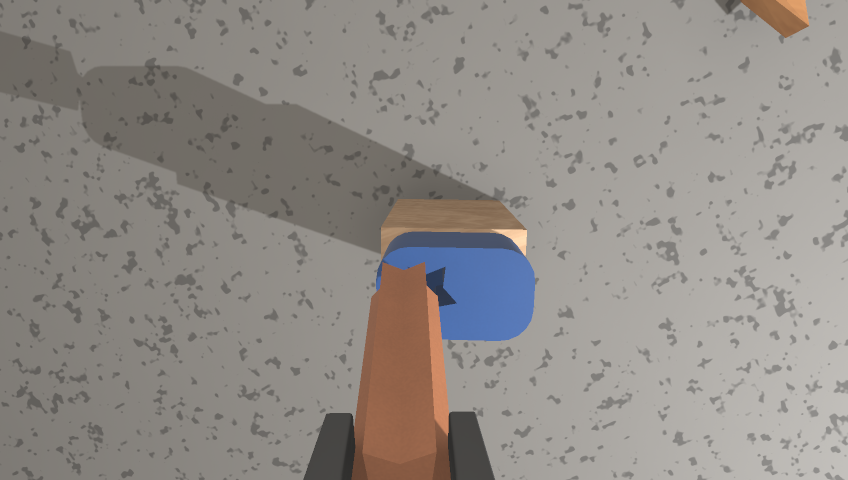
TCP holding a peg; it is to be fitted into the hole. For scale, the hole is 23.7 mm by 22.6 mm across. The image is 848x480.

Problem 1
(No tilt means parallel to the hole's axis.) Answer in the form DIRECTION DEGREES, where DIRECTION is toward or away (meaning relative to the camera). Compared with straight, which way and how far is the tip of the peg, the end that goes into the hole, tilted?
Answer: toward 13
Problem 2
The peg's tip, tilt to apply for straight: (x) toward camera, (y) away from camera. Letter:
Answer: y
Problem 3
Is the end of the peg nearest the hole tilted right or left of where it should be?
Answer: left
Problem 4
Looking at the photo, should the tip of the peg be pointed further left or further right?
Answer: It should be pointed further right.
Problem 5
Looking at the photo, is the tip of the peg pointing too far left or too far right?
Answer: It's pointing too far left.
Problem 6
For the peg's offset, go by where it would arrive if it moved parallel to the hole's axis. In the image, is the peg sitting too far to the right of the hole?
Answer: No
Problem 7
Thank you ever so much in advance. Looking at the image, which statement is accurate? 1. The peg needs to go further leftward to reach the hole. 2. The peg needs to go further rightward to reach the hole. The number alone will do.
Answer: 2
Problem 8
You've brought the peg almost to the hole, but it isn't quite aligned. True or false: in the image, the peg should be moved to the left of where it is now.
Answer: False
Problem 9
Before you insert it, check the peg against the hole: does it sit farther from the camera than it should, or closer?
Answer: Closer
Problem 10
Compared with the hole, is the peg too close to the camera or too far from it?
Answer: Too close
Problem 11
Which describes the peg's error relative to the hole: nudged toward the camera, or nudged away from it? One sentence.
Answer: It's nudged toward the camera.
